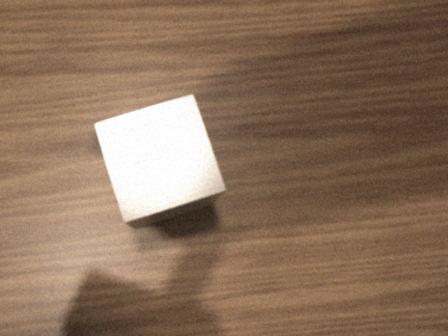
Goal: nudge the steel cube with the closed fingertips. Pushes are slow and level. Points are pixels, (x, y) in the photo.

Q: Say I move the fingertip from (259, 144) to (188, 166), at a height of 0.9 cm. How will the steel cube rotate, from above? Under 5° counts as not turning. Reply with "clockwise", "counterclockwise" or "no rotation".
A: no rotation
